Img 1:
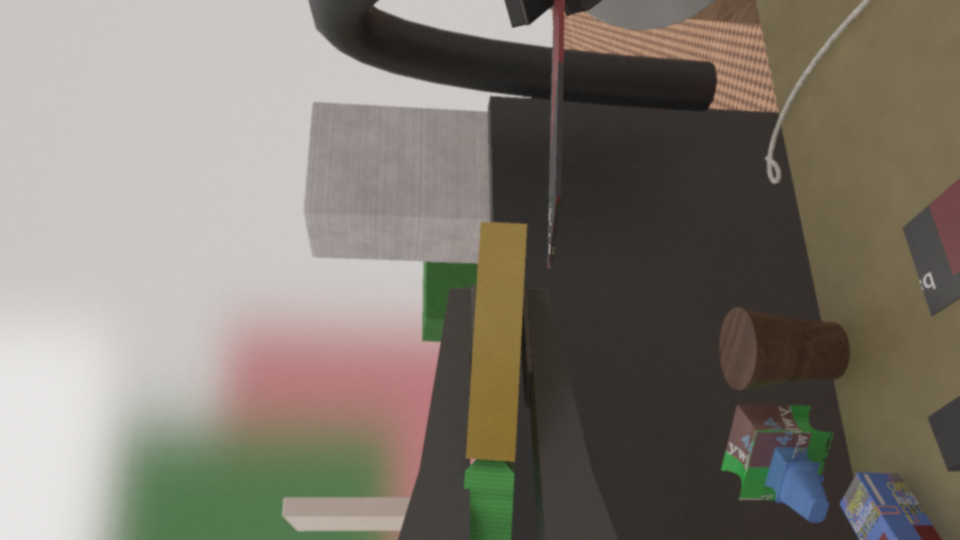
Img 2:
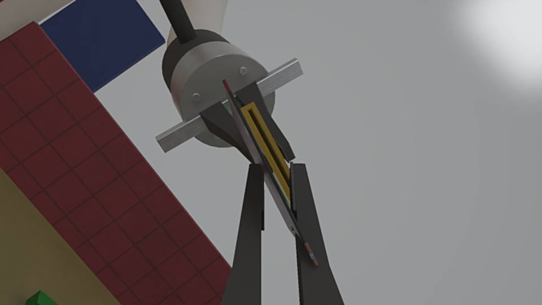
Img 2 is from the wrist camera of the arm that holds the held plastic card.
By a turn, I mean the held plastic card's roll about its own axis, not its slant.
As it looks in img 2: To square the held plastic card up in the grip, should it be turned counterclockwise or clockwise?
clockwise
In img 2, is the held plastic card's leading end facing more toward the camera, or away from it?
away
